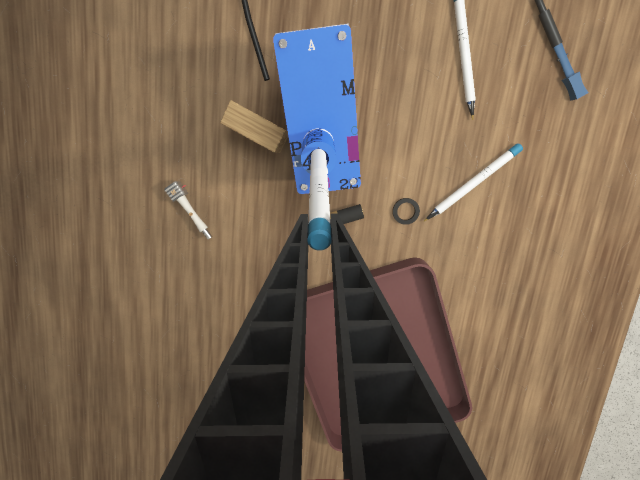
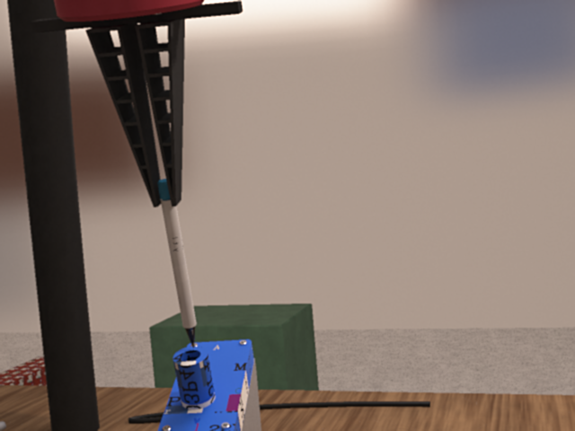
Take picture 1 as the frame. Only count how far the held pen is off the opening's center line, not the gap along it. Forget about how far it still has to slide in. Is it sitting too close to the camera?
Yes

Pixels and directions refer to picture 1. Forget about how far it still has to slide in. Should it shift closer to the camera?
No

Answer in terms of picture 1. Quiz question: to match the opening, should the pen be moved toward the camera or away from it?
Away from it
